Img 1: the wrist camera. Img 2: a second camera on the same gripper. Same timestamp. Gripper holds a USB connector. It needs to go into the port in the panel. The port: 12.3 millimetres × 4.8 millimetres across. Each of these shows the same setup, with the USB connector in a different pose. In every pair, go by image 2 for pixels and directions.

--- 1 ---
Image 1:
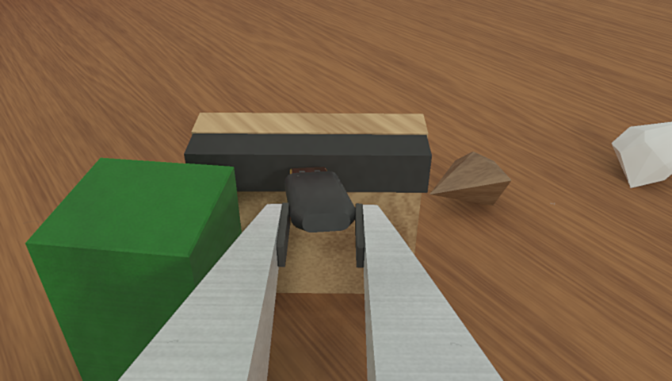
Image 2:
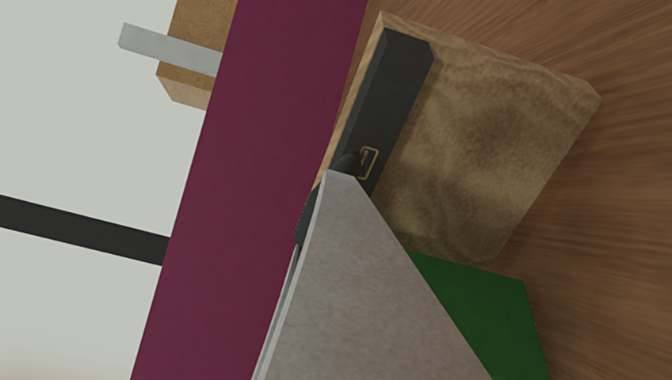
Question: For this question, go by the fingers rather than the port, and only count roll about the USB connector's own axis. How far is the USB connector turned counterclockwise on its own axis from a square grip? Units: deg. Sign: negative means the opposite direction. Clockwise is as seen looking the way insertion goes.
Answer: 1.4
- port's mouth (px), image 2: (364, 163)
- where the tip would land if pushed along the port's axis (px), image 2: (353, 159)

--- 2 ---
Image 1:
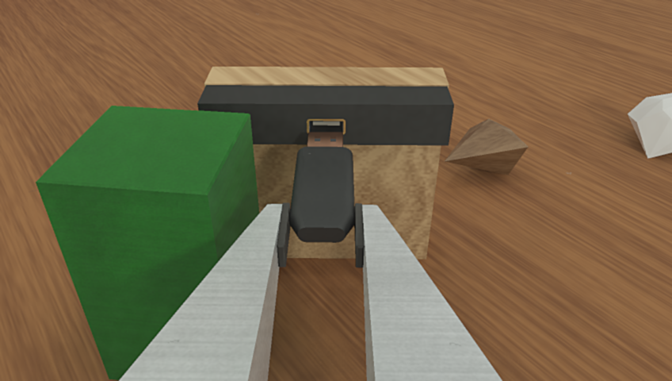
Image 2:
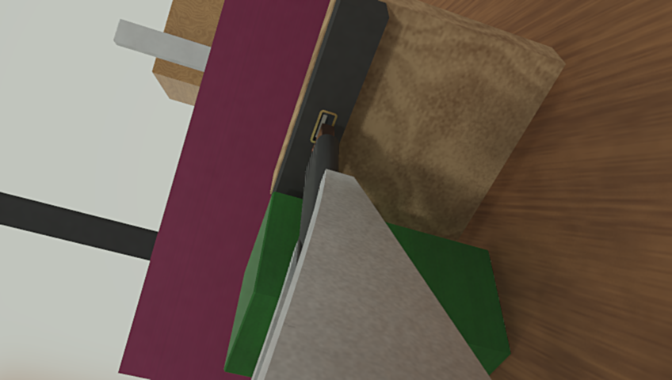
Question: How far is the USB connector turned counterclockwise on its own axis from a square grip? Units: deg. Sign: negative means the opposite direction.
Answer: 0.0
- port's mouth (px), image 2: (323, 128)
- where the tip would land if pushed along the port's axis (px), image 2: (323, 128)

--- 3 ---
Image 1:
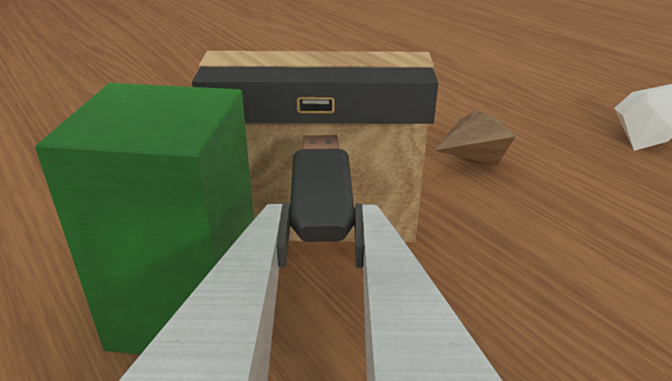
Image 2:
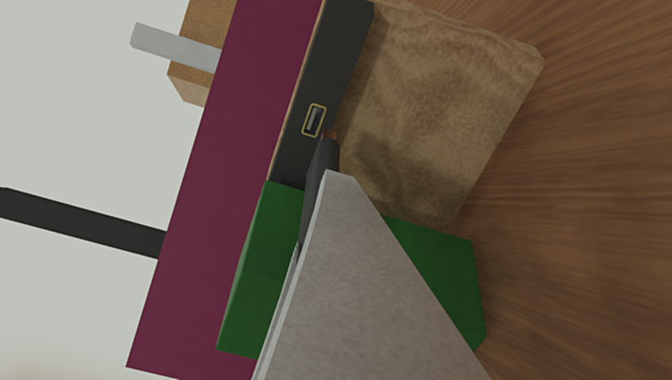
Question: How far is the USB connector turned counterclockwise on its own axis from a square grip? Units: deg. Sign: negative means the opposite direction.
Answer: 0.0
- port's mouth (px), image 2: (313, 120)
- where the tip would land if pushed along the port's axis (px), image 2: (327, 119)
